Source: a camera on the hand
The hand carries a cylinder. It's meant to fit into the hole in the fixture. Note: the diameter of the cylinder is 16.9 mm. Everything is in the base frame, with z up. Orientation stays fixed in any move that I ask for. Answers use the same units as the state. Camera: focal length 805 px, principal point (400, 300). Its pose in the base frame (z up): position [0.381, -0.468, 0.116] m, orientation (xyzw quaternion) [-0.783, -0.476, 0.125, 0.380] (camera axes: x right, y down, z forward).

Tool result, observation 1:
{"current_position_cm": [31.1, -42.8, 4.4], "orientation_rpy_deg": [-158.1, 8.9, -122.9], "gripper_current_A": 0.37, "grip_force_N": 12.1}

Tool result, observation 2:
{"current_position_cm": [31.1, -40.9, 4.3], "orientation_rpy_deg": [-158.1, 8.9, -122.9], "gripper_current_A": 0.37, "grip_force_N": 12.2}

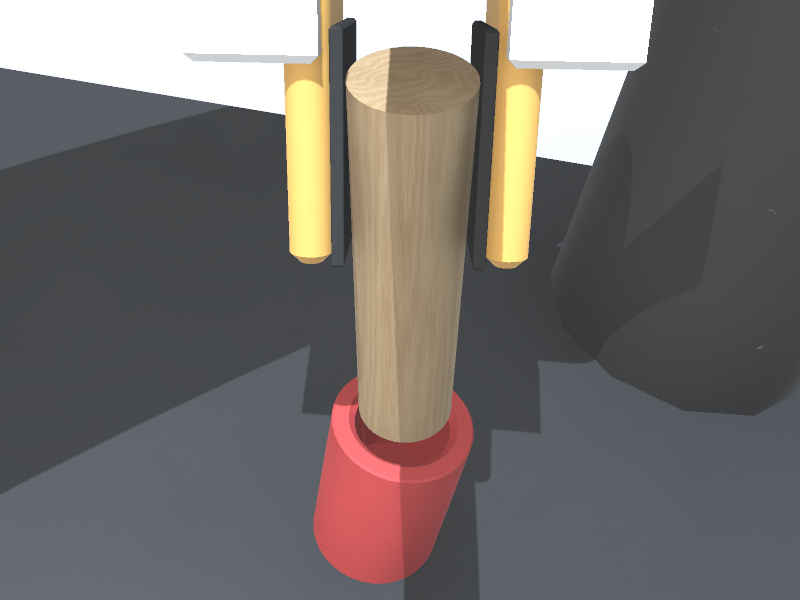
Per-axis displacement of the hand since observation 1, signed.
[0.0, 1.9, -0.1]
